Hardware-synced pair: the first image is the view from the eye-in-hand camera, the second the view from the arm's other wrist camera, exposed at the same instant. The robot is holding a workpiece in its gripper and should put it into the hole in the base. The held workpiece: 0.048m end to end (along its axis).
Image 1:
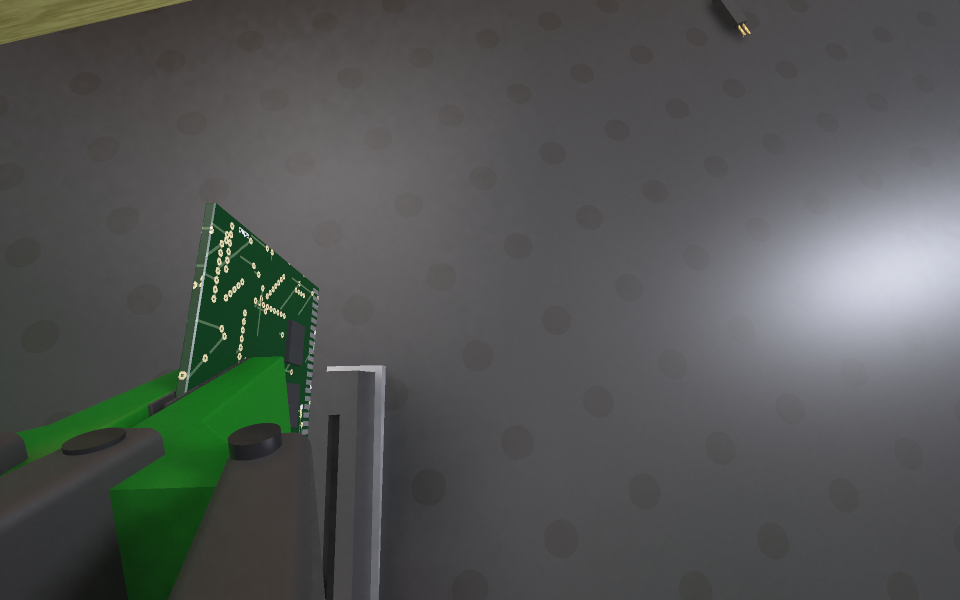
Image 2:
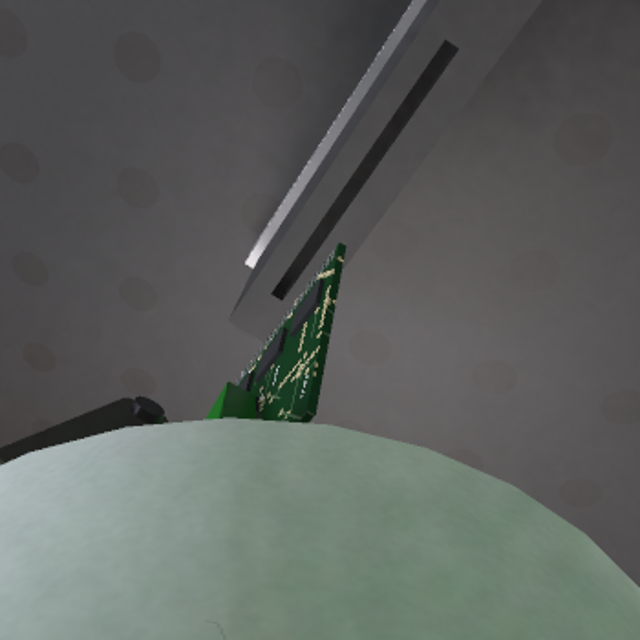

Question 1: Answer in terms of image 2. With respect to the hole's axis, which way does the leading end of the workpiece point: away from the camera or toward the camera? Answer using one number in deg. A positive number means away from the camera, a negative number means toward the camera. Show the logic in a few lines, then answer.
If it were straight, the workpiece would be seen about 34° from end-on
It's seen about 40° from end-on
Its rear end leans 40 - 34 = 6° away from the camera, so its leading end points toward the camera
Answer: -6
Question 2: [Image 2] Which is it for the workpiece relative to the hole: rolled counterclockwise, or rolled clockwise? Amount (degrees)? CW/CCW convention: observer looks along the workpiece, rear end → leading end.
0 deg
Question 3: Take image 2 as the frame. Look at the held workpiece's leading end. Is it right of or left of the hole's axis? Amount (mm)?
Left, 7.4 mm
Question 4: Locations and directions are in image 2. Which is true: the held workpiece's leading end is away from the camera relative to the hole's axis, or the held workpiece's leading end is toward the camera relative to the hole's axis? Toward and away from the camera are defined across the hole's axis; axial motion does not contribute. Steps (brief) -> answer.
Image 2: leading end at (261, 352), hole at (354, 184)
Image 1: leading end at (306, 416), hole at (329, 538)
Let g be the gap along the axis, d the offset away from image 2's camera, and s the offset to the right in image 2
s ≈ -7.4 mm
In image 2 it looks 40.3 mm out along the axis: 0.35 g + 0.93 d + 0.06 s = 40.3
In image 1 it looks -18.1 mm out along the axis: 0.38 g - 0.59 d + 0.71 s = -18.1
Solving: g = 21.6 mm, d = 35.7 mm
Answer: Away
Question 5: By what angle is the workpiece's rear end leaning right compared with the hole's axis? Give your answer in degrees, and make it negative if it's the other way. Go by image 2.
3
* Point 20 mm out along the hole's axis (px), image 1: (308, 569)
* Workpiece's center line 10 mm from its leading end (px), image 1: (289, 416)
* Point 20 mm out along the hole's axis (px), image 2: (344, 219)
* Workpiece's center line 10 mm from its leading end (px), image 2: (253, 381)
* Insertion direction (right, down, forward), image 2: [0.21, -0.50, 0.84]
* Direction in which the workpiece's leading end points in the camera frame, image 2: [0.18, -0.60, 0.78]
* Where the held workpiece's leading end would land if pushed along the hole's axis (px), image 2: (279, 305)
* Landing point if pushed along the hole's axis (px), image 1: (328, 409)
